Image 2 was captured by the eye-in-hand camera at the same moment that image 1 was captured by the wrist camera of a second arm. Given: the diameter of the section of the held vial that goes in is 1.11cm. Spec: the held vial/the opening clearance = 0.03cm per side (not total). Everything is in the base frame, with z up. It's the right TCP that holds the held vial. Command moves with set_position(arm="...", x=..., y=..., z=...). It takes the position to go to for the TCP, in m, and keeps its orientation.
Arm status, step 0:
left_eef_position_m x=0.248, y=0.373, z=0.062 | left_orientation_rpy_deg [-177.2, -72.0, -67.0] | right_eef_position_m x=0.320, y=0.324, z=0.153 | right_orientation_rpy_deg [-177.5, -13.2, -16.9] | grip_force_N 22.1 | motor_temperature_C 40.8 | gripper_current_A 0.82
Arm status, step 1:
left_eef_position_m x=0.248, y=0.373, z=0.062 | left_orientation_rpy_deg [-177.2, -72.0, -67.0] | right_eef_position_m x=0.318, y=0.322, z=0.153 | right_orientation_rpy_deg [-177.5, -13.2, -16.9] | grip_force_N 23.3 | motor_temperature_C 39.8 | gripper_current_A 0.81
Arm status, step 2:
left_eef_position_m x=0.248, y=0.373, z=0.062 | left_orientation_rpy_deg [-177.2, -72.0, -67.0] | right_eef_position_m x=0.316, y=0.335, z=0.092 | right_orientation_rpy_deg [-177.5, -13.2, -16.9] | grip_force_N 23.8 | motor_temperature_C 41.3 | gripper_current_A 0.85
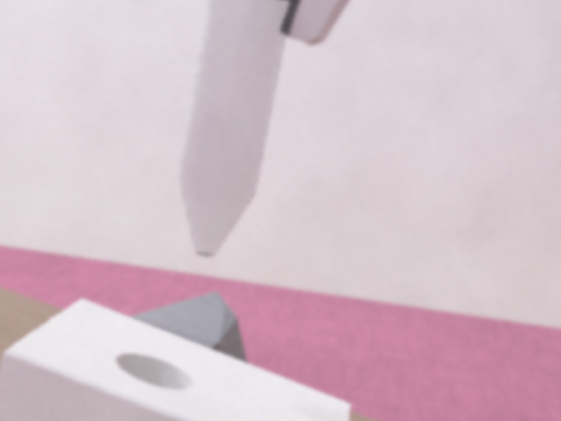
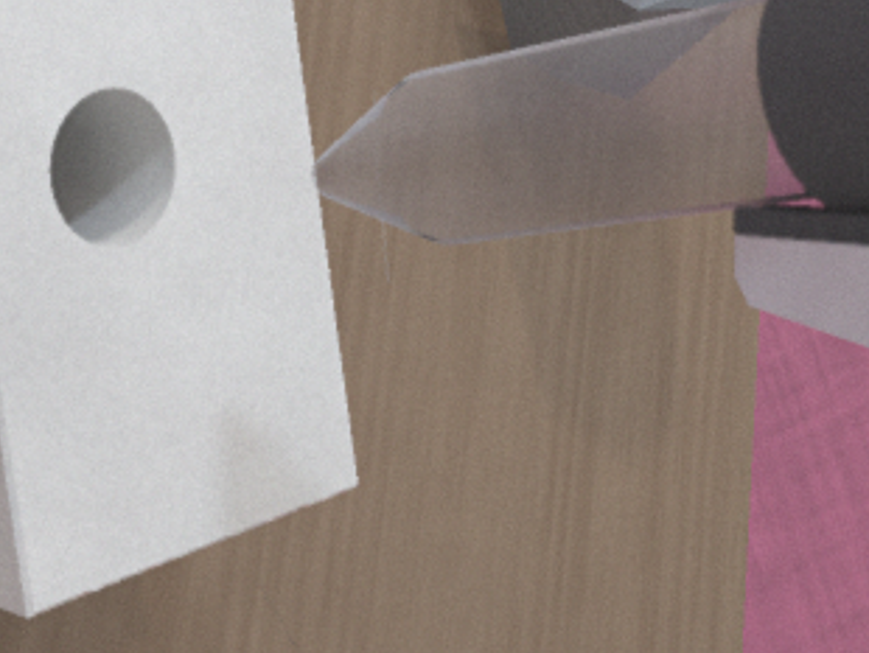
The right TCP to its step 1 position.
set_position(arm="right", x=0.318, y=0.322, z=0.153)
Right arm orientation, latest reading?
[-177.5, -13.2, -16.9]
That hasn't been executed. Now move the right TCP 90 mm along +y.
set_position(arm="right", x=0.316, y=0.425, z=0.092)
